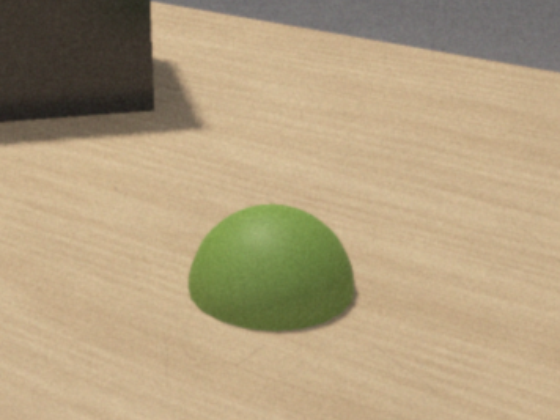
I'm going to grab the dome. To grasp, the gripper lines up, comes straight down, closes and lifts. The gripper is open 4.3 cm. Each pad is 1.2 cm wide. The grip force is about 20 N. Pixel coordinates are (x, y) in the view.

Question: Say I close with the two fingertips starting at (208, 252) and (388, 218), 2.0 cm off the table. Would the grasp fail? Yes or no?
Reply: Yes
